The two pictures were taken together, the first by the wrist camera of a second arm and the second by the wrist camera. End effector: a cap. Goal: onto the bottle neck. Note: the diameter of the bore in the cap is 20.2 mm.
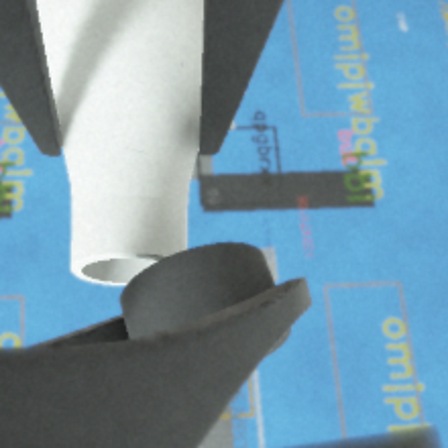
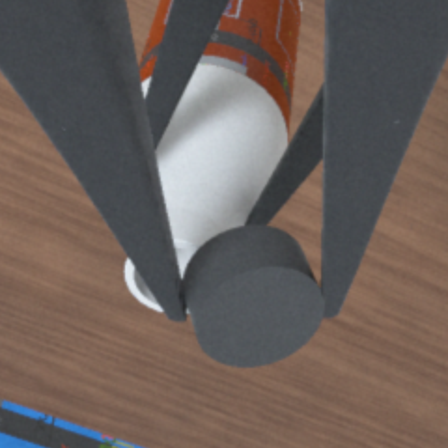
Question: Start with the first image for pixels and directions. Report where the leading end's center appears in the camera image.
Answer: (192, 278)
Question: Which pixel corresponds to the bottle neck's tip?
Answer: (129, 271)
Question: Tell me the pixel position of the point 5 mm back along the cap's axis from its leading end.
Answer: (202, 309)
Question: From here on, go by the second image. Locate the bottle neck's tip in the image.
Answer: (174, 278)
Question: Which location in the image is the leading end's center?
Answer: (244, 274)
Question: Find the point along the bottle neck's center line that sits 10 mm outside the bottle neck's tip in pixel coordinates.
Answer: (166, 315)
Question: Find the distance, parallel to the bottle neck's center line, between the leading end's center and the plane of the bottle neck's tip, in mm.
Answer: 4 mm
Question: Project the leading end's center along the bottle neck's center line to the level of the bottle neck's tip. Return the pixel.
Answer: (246, 260)
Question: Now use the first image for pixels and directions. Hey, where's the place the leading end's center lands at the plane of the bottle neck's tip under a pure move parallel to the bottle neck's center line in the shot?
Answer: (192, 252)
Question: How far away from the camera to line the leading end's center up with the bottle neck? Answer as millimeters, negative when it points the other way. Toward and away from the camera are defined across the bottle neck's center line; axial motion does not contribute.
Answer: 11
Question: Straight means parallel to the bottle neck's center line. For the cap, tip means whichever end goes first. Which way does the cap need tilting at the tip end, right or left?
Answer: Right
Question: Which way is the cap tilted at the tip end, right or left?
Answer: Left
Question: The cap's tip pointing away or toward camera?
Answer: away
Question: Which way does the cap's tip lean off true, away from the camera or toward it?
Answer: Away
